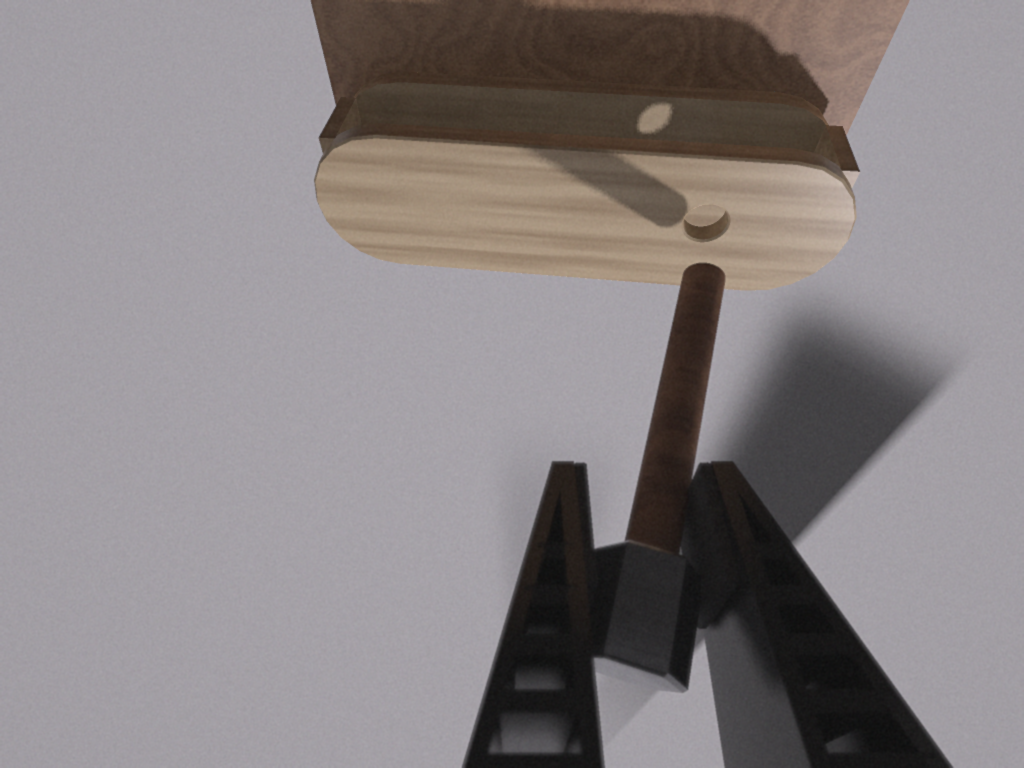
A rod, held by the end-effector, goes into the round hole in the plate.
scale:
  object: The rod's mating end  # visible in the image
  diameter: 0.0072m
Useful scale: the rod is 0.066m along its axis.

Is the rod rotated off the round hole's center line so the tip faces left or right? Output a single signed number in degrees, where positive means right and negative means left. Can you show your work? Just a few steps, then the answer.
Tip at x=704, y=273
50 mm back along its center line: x=652, y=544
If it were straight, that would be at x=733, y=547
The difference has a component of 82.0 px left
At about 8.02 px/mm, that's 82.0 / 8.02 = 10.2 mm
Its tail end leans asin(10.2 / 50) = 12° that way, so its tip points right
Answer: 12
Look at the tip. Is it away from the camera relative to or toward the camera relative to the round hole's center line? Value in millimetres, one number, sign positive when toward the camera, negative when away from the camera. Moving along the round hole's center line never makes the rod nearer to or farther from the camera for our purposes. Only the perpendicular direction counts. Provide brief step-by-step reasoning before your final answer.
Tip at x=704, y=273, round hole at x=705, y=223
Gap along the axis ≈ 9.5 mm
Pushed straight in, it lands at x=700, y=238
Its miss has a component of 13.8 px away from the camera
Scale that way ≈ 4.35 px/mm
Offset = 13.8 / 4.35 = 3.2 mm
Answer: -3.2
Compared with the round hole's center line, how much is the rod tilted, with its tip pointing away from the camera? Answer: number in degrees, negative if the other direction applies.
-1
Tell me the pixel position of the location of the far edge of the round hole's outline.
x=707, y=240
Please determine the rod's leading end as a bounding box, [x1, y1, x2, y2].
[688, 262, 720, 284]
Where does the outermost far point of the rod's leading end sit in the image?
x=705, y=284
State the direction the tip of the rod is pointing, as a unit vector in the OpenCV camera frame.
[0.30, -0.81, 0.50]
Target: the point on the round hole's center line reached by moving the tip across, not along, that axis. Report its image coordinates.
x=709, y=259
